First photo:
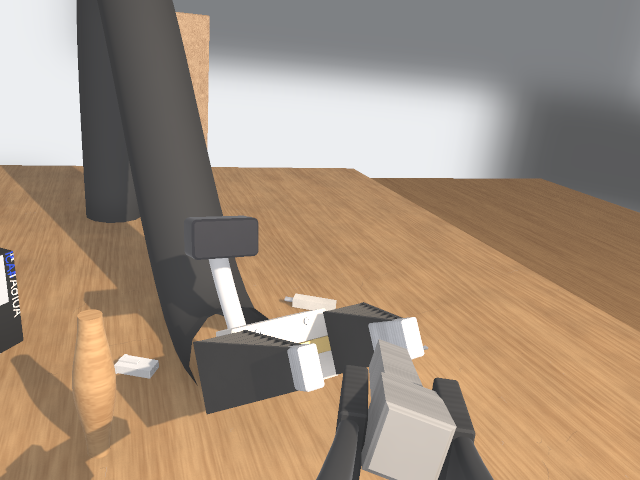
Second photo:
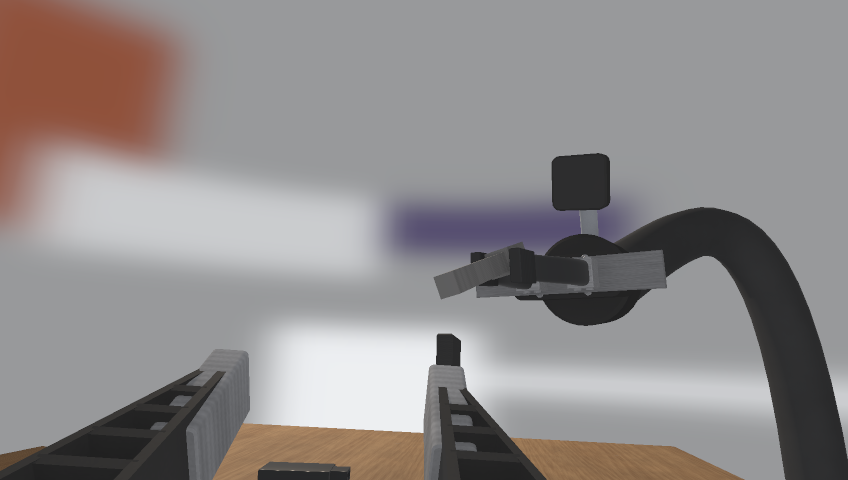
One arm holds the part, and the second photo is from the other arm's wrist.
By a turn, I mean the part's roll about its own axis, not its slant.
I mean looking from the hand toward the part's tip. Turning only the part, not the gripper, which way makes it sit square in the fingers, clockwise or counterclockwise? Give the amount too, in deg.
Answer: 12 degrees counterclockwise
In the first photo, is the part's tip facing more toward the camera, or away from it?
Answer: Away
